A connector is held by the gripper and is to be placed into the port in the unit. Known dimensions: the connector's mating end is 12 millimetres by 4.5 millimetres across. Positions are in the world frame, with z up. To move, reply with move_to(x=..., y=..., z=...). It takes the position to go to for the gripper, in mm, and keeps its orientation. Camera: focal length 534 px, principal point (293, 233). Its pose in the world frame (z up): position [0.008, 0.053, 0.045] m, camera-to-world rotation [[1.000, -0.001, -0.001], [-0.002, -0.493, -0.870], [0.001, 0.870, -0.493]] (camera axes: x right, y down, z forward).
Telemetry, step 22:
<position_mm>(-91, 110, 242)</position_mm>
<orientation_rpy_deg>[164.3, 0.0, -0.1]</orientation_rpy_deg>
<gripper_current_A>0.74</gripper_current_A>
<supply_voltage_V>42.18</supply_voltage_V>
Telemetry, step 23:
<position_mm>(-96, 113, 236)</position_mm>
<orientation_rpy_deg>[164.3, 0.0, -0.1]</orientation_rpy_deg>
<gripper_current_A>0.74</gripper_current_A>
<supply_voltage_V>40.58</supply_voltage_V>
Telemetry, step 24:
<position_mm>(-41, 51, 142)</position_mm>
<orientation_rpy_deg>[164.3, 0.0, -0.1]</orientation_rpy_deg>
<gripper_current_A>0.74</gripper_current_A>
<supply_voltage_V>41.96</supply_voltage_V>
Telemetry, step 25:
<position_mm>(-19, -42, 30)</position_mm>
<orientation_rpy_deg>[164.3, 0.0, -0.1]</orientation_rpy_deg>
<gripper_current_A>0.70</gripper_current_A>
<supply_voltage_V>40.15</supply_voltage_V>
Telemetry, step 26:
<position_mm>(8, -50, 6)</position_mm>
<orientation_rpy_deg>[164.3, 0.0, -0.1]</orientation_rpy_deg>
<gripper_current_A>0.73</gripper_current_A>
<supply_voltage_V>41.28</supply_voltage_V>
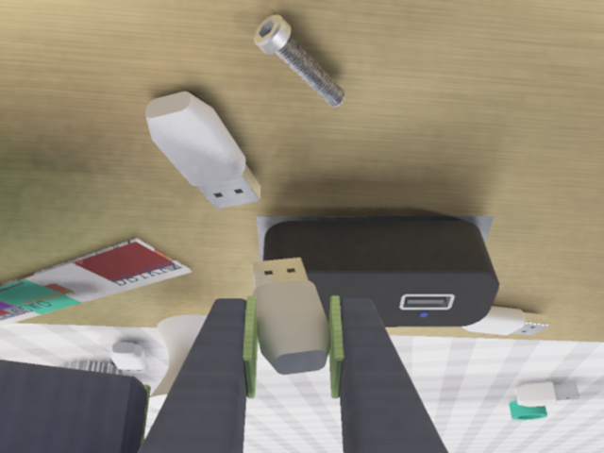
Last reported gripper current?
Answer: 0.73 A
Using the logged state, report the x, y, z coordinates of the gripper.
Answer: (8, -50, 6)
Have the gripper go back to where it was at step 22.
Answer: move_to(x=-91, y=110, z=242)
